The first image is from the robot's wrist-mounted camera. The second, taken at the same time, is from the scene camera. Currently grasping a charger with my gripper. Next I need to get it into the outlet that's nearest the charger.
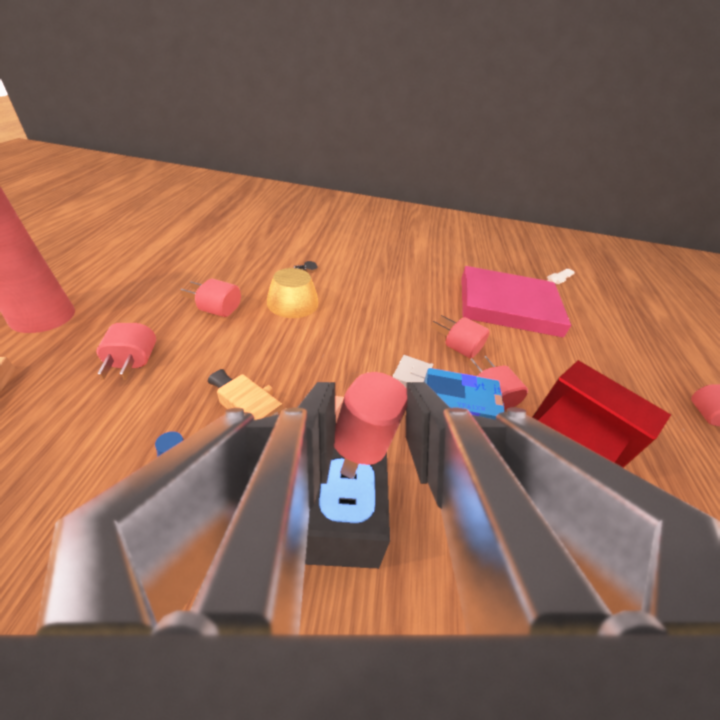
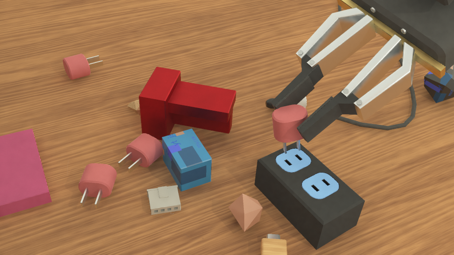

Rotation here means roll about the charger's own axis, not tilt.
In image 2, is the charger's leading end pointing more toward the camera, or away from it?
away
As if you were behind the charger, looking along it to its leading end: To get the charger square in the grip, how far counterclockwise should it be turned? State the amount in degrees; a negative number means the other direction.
23
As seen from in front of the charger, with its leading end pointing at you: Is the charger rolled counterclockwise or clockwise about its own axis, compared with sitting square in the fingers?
counterclockwise
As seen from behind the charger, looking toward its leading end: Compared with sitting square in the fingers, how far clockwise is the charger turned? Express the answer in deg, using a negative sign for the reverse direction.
23
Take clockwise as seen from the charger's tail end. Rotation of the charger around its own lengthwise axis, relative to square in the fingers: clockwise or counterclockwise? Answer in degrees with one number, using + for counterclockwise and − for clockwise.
-23
